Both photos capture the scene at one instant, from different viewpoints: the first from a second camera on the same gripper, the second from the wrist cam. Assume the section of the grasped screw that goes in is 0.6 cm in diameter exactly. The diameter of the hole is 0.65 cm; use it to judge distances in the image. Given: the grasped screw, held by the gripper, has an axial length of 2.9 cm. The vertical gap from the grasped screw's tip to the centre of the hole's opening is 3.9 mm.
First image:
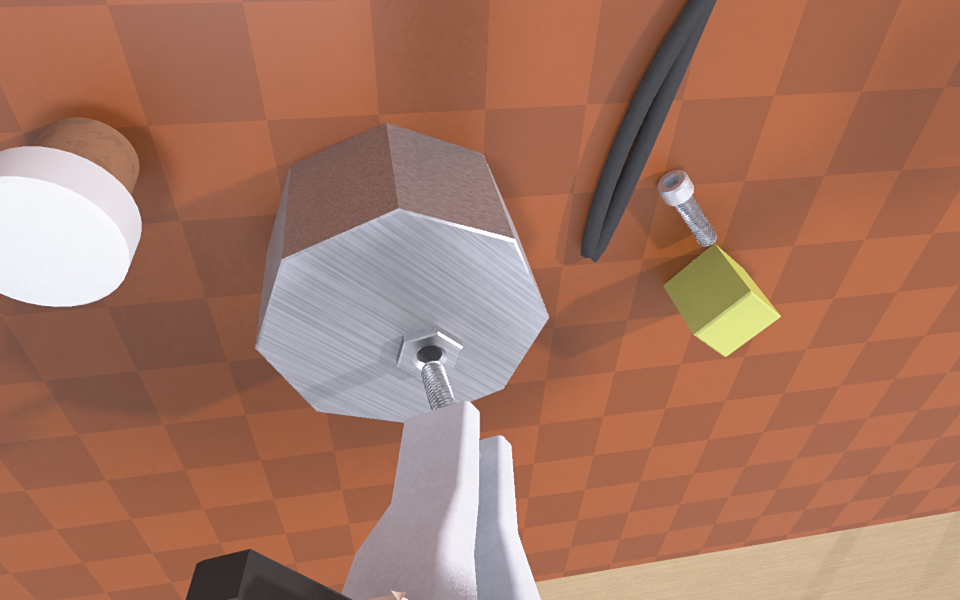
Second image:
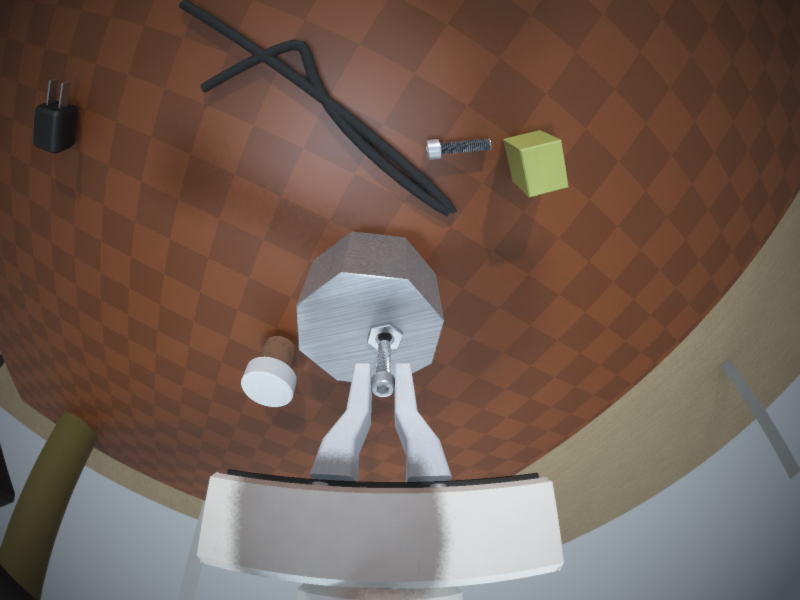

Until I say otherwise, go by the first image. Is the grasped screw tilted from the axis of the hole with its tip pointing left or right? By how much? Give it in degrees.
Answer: 6 degrees left

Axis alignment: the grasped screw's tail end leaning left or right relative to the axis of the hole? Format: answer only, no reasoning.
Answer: Right

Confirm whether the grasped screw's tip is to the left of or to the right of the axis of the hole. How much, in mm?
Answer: 0.0 mm

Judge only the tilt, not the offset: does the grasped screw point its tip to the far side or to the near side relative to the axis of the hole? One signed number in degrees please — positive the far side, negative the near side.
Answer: 3
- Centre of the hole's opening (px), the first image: (429, 357)
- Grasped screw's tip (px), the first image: (431, 369)
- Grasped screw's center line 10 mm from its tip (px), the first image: (440, 398)
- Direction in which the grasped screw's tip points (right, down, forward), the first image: [-0.27, -0.60, 0.76]
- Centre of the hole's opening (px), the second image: (384, 339)
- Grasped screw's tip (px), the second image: (384, 345)
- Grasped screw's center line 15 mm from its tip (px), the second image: (383, 366)
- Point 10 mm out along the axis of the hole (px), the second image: (384, 354)
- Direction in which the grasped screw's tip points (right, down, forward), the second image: [0.00, -0.48, 0.87]
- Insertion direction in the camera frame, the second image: [0.00, -0.58, 0.82]
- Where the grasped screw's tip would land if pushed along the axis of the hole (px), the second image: (384, 339)
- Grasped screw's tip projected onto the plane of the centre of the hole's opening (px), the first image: (429, 357)

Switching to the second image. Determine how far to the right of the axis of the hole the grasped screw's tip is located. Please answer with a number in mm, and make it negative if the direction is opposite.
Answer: 0.0
